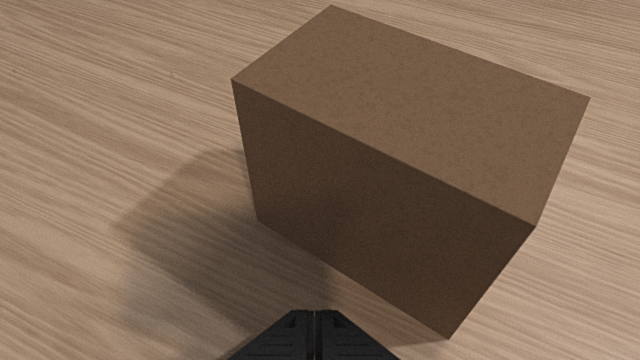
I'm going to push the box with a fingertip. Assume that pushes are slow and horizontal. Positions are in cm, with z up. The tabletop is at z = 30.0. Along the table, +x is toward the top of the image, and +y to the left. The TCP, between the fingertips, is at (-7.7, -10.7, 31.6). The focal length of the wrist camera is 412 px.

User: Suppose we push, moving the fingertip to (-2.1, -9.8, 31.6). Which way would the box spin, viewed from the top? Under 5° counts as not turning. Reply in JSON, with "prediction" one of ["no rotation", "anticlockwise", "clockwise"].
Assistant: {"prediction": "clockwise"}
